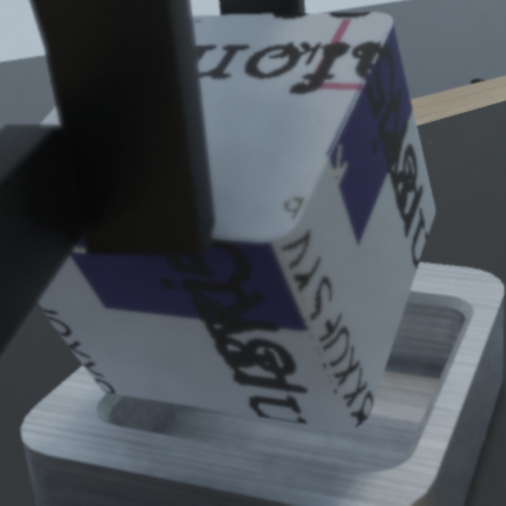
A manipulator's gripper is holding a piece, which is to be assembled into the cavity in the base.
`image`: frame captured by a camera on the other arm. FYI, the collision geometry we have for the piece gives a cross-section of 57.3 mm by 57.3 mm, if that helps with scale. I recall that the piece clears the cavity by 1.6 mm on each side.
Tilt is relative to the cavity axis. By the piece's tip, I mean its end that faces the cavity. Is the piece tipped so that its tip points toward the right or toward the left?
Its tip points toward the right.
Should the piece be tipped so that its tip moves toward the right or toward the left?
Its tip should move toward the left.
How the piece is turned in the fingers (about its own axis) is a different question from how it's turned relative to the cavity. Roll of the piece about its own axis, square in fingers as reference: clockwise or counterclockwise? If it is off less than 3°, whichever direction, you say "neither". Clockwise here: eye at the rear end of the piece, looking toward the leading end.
clockwise
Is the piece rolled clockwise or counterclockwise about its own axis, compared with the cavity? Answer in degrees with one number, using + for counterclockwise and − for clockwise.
-1
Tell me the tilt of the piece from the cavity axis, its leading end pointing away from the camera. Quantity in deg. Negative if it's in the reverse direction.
20
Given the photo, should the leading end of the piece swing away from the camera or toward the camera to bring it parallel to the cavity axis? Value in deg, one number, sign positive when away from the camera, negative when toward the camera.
-20
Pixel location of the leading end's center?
(276, 290)
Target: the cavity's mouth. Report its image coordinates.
(301, 352)
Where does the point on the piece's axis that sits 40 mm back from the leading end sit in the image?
(212, 146)
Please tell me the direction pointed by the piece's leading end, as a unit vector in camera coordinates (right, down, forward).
[0.19, 0.74, 0.65]
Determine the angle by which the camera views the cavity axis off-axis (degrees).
58°
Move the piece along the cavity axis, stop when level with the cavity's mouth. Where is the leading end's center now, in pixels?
(281, 353)
